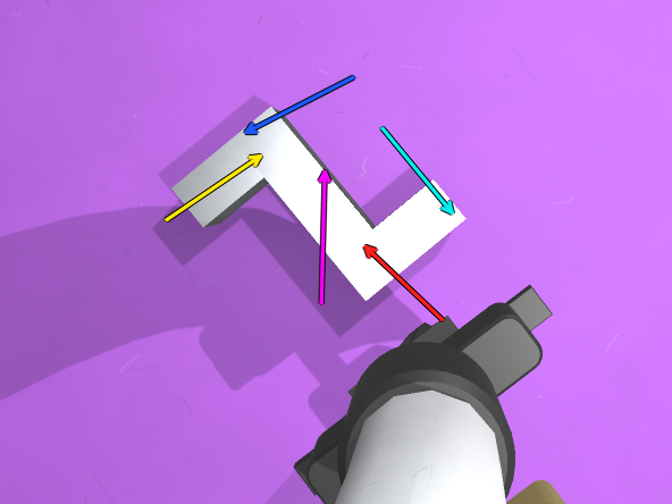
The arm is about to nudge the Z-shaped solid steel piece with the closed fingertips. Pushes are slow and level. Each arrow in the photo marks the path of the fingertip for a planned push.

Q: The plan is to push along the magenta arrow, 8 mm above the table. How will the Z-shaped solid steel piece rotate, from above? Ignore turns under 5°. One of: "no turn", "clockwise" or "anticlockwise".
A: anticlockwise
